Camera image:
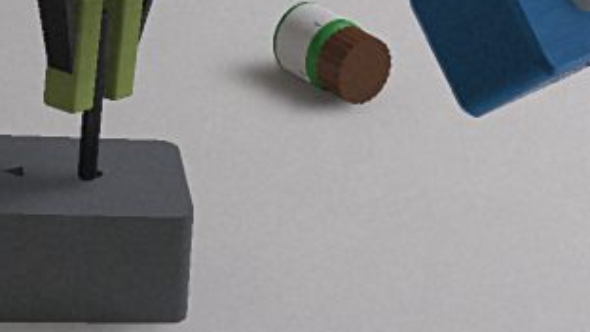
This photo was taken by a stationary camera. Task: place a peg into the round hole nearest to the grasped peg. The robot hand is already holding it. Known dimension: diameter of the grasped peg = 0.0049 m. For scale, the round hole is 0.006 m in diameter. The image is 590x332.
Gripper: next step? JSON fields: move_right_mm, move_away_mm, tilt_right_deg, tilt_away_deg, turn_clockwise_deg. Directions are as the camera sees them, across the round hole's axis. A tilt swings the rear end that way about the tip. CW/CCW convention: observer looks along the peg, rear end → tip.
{"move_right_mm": 1.3, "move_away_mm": 3.9, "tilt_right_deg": -2, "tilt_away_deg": 9, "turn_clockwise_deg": 0}
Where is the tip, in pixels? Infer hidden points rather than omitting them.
(86, 178)
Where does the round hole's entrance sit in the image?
(91, 173)
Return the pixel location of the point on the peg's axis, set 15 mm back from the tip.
(90, 128)
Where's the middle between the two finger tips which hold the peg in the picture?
(88, 99)
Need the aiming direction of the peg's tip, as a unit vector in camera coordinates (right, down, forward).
[-0.18, 0.73, 0.66]
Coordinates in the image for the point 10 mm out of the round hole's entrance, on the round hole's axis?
(92, 137)
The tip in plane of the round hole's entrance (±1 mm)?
yes
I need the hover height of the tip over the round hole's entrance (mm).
0
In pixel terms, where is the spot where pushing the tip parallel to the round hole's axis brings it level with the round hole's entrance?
(86, 179)
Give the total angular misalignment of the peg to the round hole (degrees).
9.1
